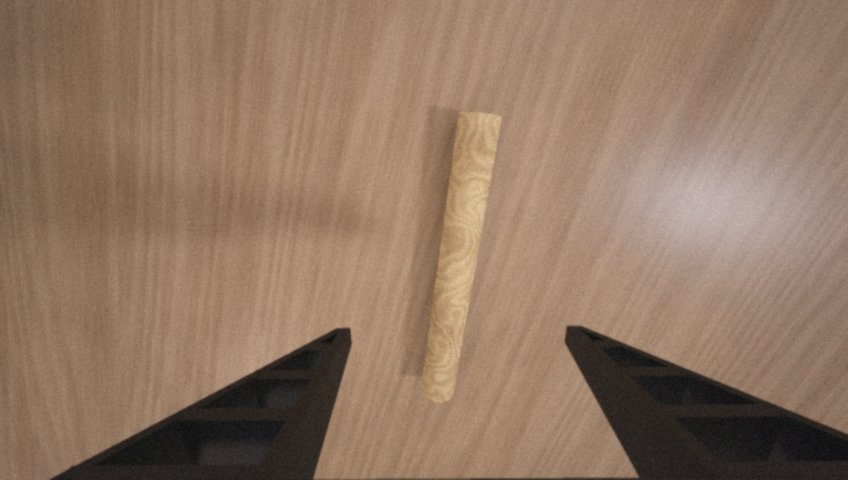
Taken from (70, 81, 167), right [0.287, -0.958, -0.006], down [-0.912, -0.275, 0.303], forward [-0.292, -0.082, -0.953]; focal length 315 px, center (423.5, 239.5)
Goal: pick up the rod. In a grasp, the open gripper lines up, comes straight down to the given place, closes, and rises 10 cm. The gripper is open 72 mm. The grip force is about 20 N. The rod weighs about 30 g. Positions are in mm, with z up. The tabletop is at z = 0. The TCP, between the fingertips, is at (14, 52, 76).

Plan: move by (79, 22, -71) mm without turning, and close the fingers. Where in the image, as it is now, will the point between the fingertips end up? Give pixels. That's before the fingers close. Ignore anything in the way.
(452, 97)

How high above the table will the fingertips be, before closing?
5 mm

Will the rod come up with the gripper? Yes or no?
No

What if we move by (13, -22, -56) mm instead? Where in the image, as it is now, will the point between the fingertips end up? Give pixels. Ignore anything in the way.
(497, 257)

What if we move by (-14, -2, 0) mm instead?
(449, 368)

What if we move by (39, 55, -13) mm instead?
(331, 169)
